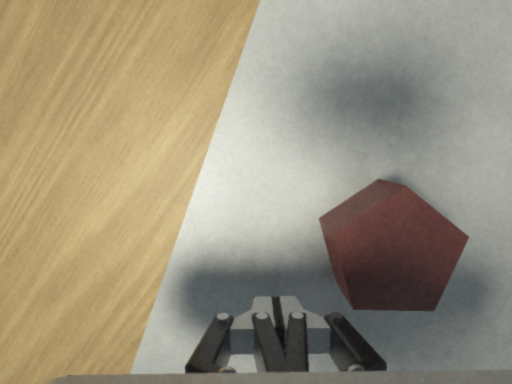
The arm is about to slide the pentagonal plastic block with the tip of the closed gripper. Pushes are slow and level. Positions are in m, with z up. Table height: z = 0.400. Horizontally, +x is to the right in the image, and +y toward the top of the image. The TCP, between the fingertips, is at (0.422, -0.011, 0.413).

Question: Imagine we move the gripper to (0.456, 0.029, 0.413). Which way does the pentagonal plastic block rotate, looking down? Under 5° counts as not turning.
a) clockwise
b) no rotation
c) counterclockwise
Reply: a
